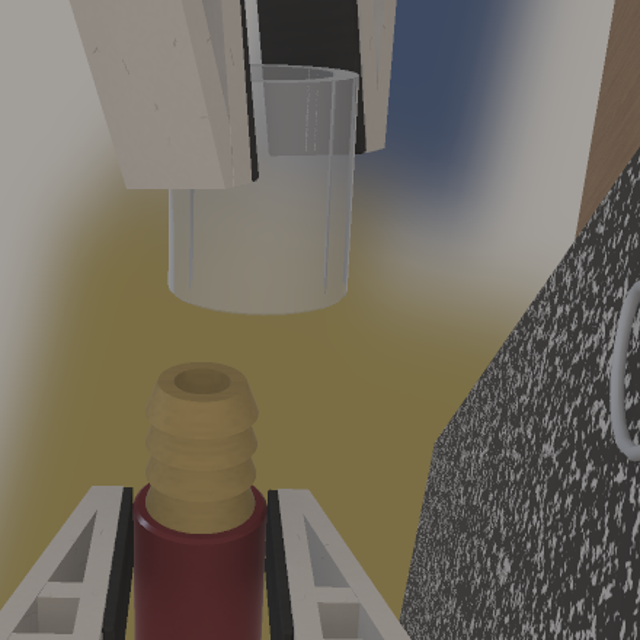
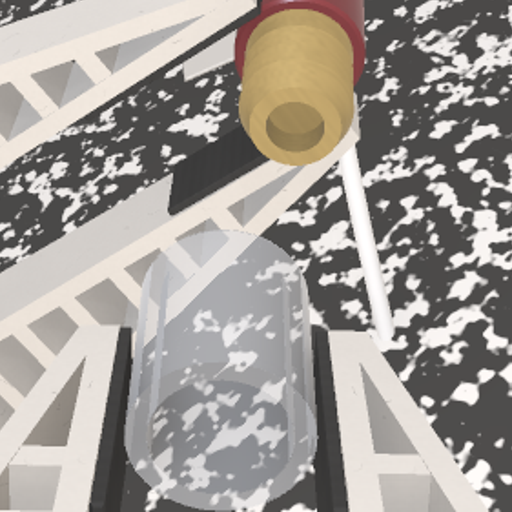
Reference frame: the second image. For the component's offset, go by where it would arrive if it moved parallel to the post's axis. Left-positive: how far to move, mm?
-8 mm
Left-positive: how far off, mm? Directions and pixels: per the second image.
8 mm
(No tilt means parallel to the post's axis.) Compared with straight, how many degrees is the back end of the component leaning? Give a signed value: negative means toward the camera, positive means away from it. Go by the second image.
-3°
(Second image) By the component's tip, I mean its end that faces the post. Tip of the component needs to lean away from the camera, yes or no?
No
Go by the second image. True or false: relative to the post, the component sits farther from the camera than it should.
True
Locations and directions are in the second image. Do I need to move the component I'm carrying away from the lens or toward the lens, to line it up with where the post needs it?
I need to move it toward the lens.
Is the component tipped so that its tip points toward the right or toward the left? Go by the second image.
Its tip points toward the left.
